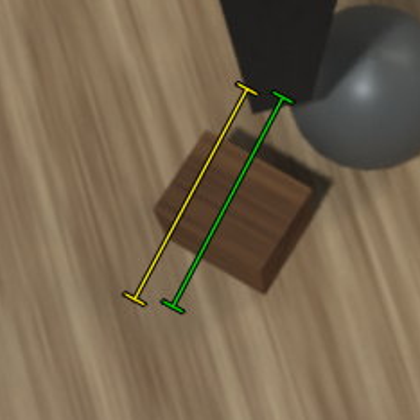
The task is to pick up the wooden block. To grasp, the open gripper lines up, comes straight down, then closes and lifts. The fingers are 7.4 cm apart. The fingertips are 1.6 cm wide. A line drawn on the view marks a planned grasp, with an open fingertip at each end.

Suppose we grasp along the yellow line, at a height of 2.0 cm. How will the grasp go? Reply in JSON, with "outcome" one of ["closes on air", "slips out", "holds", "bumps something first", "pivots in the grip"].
{"outcome": "holds"}
